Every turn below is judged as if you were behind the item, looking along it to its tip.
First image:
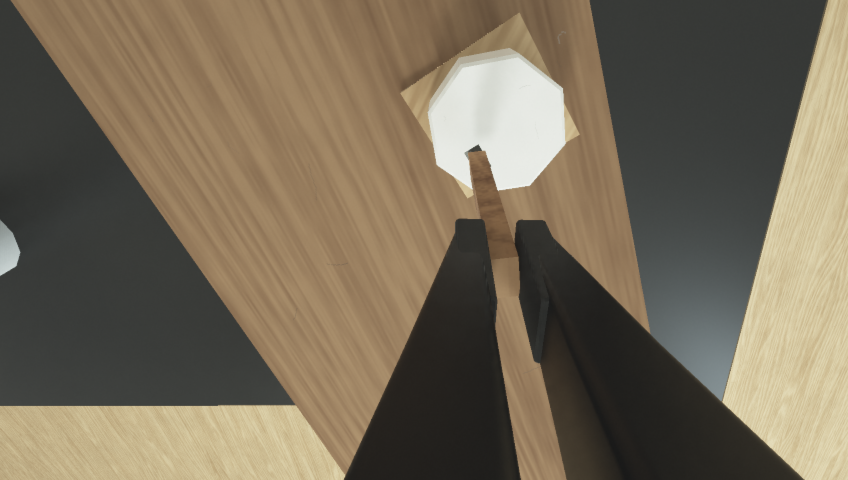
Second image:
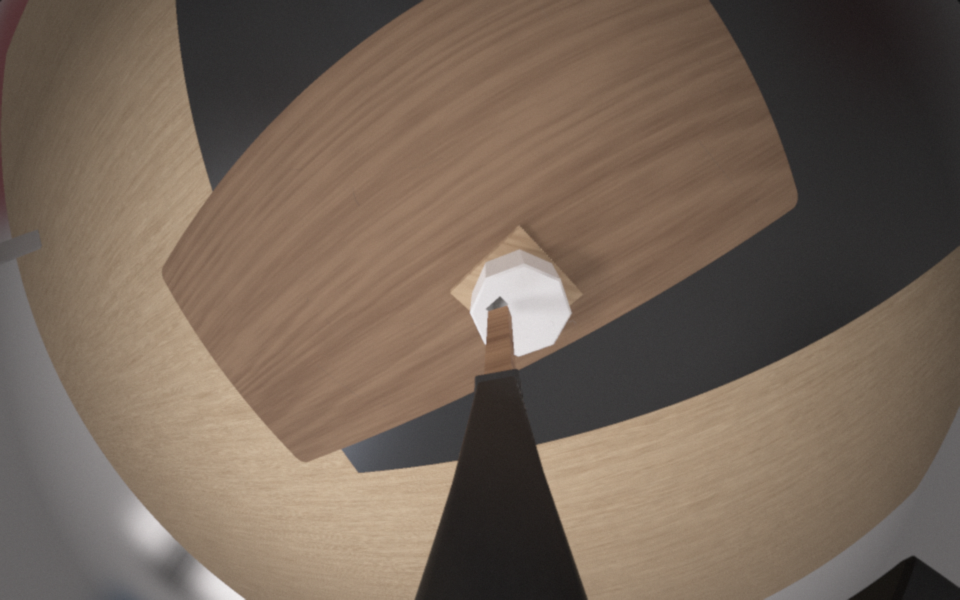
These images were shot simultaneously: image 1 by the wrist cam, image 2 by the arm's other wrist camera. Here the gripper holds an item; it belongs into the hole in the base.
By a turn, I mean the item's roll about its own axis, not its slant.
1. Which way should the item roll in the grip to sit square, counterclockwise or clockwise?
Clockwise

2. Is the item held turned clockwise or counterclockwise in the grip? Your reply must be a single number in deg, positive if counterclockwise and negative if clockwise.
8
